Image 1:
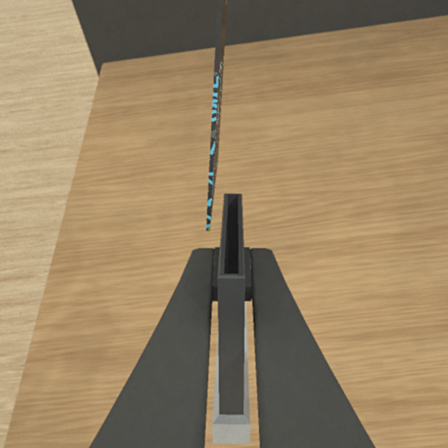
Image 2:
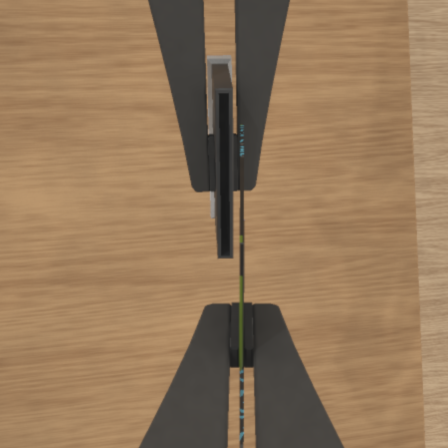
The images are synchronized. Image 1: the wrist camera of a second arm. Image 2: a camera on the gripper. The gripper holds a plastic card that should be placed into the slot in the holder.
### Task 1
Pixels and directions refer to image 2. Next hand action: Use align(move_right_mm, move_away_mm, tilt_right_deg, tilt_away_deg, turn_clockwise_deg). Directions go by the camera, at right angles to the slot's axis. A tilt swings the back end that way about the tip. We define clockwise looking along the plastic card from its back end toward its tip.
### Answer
align(-4.2, -7.4, 3, 3, 0)

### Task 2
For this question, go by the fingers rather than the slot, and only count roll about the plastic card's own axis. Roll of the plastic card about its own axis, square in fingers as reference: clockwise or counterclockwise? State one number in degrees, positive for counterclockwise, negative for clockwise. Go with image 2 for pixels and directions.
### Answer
0

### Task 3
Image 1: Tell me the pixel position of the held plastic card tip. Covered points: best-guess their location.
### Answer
(213, 189)

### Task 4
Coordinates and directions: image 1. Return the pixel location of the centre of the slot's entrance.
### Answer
(232, 226)

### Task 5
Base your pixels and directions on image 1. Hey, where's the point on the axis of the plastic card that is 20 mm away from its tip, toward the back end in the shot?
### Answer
(217, 113)

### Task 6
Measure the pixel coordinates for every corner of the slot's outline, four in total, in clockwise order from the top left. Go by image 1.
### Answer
(227, 194), (238, 194), (239, 273), (223, 273)

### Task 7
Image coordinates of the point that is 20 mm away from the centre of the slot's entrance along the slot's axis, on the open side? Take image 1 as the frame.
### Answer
(232, 148)

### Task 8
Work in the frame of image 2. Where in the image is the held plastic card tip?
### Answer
(241, 208)

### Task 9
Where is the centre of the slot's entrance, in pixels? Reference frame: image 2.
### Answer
(224, 180)

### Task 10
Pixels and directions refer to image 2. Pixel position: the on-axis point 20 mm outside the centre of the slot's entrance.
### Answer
(227, 205)

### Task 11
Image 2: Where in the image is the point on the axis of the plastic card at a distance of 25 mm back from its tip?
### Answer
(241, 240)

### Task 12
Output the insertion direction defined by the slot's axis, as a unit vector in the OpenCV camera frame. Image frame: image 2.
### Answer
[-0.07, -0.51, 0.86]

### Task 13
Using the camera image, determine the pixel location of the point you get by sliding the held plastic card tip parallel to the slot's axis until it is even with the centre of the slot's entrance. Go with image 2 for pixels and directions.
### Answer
(240, 199)

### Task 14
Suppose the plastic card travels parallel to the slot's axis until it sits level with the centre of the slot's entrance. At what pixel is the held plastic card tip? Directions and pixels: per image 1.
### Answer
(213, 217)

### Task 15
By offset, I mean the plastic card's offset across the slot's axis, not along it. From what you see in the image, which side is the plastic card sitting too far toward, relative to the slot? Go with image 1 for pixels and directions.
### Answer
The left

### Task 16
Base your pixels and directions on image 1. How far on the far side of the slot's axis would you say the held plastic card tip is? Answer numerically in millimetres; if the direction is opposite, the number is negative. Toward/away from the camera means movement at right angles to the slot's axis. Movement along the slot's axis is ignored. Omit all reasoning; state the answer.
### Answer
7

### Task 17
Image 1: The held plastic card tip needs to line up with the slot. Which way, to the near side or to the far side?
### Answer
Near side
